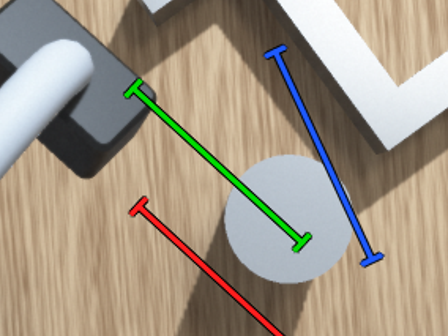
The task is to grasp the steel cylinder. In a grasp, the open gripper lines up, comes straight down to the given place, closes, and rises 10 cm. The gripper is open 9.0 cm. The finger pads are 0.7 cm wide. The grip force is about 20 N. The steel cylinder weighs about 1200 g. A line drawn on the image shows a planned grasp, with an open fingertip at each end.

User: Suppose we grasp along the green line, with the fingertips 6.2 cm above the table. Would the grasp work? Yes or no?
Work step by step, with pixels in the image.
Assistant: Open fingertips: [133, 88] and [302, 242]
Way in: a finger hits the steel cylinder at [304, 254].
Answer: No
